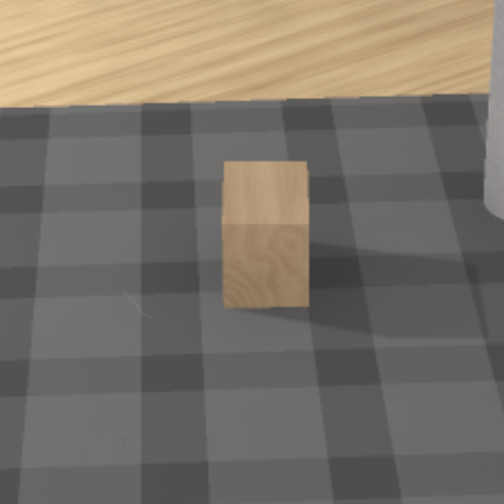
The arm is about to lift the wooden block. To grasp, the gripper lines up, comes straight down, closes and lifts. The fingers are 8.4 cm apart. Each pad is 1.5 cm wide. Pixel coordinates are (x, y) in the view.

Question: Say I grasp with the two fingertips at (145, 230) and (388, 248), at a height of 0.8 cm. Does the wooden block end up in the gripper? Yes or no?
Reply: Yes
